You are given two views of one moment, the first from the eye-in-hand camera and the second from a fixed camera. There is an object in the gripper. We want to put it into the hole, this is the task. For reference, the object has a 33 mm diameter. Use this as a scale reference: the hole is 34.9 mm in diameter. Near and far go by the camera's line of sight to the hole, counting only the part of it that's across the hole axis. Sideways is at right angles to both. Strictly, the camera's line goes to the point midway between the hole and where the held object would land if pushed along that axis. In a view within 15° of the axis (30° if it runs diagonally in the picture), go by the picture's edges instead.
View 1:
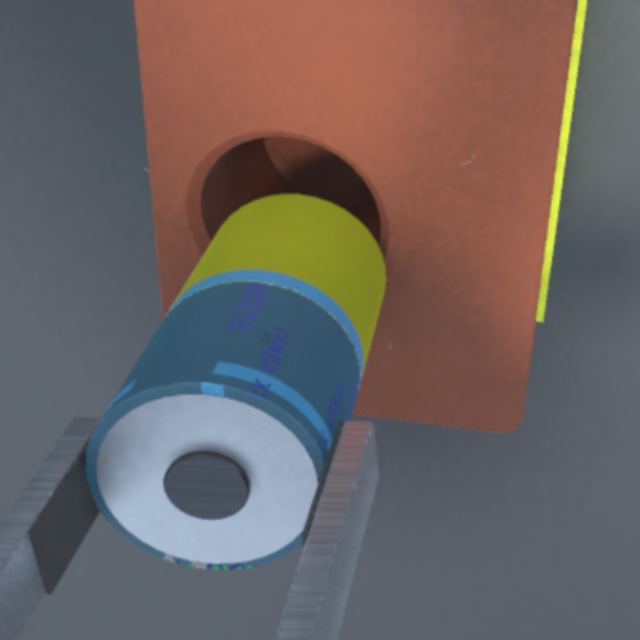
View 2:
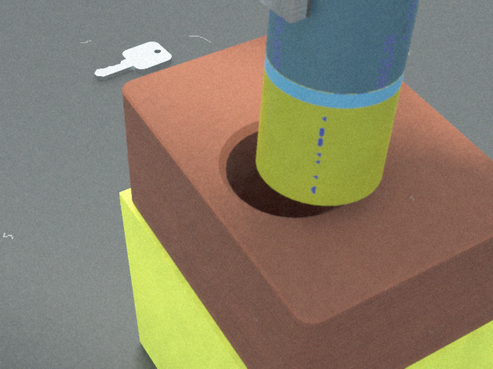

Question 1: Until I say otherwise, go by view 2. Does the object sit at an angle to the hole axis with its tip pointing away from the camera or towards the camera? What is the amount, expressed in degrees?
Towards, 6°
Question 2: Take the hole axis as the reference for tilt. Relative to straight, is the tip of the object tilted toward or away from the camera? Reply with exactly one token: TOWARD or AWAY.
TOWARD
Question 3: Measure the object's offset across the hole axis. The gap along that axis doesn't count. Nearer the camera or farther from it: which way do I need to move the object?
Farther from it.
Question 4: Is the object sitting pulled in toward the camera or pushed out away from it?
Pulled in toward the camera, 3.8 mm.
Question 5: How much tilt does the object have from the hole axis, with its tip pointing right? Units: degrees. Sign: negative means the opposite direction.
-1
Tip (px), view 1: (299, 271)
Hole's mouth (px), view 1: (288, 223)
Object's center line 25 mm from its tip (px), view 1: (269, 342)
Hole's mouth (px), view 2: (291, 164)
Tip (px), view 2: (319, 164)
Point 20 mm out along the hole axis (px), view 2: (296, 107)
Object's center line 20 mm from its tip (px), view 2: (328, 101)
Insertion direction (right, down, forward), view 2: [-0.03, 0.70, 0.71]
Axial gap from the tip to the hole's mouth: 4.7 mm
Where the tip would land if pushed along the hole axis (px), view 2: (317, 177)
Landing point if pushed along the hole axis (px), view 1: (306, 259)
